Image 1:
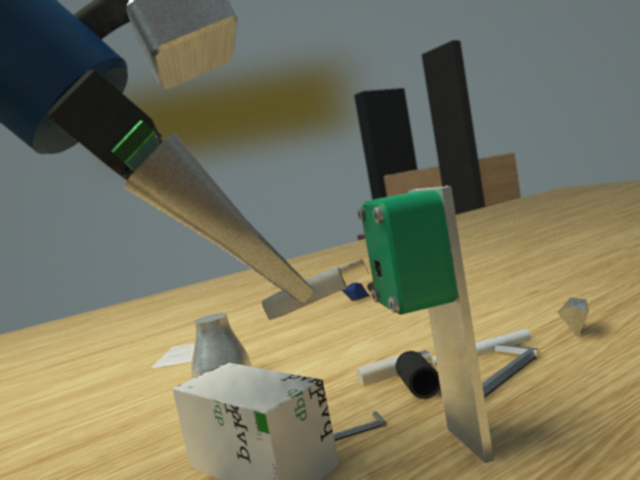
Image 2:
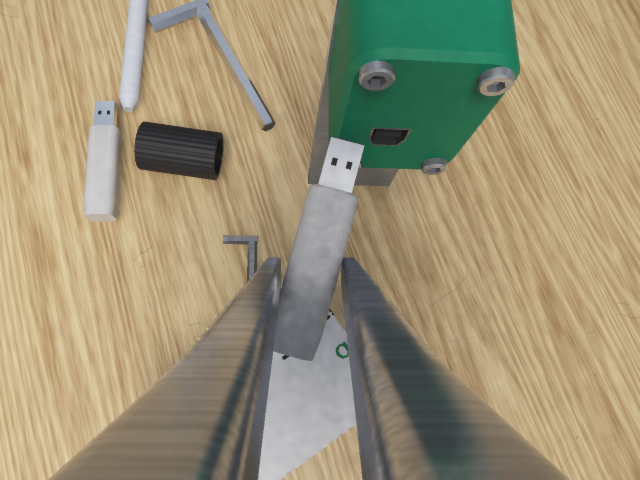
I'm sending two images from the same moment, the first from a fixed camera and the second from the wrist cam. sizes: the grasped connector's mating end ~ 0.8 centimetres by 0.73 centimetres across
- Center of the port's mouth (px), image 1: [378, 268]
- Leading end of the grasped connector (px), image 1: [365, 266]
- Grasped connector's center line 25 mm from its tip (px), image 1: [317, 287]
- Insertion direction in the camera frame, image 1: [0.96, -0.20, 0.22]
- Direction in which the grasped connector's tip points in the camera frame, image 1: [0.91, -0.40, -0.06]
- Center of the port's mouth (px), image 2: [388, 137]
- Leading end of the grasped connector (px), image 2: [347, 144]
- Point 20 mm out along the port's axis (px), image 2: [391, 214]
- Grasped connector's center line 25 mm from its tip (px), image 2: [320, 244]
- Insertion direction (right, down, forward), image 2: [0.00, -0.96, 0.28]
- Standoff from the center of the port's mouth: 3 mm
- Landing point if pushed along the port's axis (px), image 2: [347, 134]
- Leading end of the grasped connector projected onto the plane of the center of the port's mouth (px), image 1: [371, 265]
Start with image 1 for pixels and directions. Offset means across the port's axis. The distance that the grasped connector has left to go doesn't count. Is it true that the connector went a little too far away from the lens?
Yes
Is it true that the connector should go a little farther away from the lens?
No
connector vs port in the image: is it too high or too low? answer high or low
high
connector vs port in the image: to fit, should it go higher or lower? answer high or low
low
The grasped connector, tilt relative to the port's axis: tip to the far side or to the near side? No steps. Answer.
Near side
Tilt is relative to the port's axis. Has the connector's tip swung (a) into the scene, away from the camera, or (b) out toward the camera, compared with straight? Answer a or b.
b
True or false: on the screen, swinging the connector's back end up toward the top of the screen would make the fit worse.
False
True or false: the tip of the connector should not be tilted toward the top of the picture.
True
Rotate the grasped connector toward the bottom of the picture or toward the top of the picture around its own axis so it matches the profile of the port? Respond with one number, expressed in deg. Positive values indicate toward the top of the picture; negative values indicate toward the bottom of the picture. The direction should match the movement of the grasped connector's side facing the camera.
-3.9
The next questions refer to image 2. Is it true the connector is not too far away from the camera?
Yes
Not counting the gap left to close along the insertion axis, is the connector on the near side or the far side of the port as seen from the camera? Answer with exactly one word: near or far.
near
